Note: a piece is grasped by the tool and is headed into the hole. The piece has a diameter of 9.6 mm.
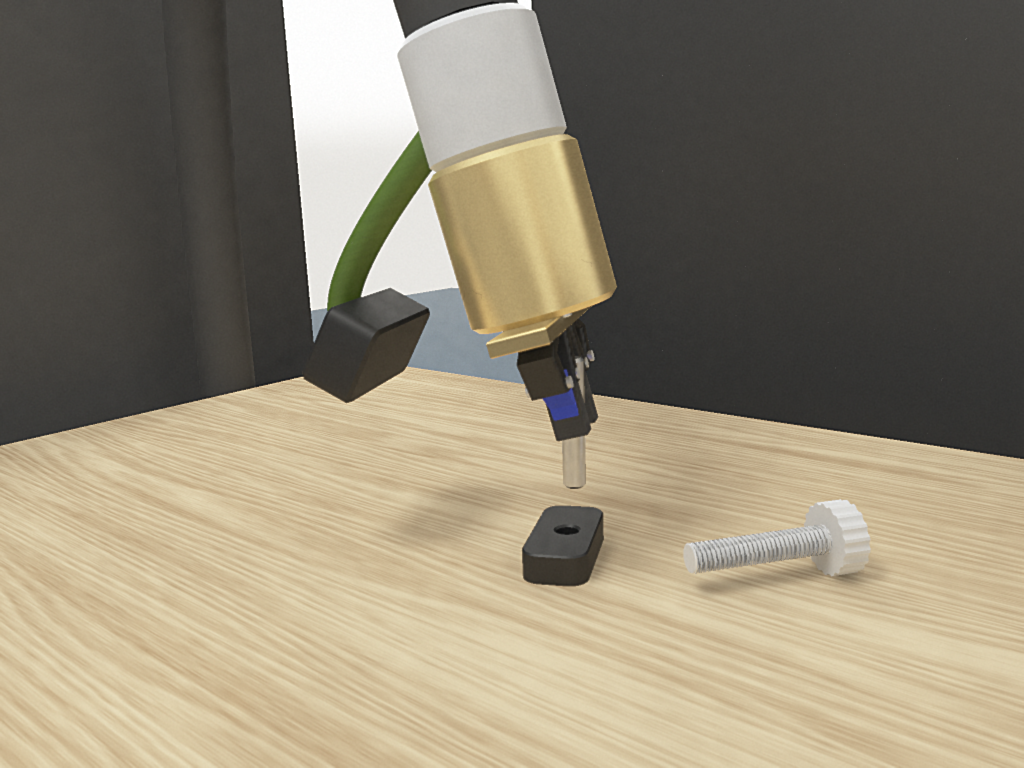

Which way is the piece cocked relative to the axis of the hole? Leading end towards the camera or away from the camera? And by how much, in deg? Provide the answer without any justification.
Away, 1°

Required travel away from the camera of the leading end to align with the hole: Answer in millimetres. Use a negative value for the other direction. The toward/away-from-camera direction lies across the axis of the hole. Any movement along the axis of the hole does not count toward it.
0.5

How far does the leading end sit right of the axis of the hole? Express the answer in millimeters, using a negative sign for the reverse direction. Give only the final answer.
3.5

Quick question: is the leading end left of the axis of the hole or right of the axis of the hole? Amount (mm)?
Right, 3.5 mm

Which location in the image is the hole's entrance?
(567, 529)

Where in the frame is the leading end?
(574, 486)

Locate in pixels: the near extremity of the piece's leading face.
(574, 489)

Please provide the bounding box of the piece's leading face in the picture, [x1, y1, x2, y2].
[566, 483, 582, 489]

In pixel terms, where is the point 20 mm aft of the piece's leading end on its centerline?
(573, 440)

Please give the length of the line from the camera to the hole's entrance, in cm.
38.1 cm

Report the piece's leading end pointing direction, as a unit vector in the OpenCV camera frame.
[0.04, 0.97, 0.23]

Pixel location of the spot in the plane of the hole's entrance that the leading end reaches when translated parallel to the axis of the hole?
(575, 529)

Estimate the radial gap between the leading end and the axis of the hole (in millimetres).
3.5 mm
